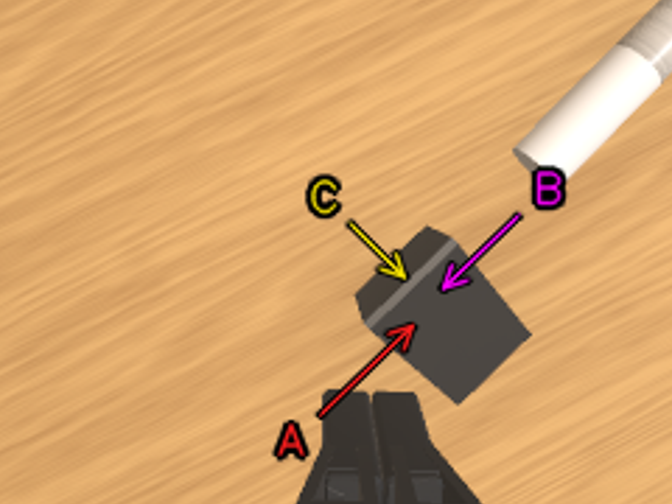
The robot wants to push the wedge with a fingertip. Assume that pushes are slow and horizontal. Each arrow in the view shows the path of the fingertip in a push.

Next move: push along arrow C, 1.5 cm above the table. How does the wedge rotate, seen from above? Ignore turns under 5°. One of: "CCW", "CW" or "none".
none
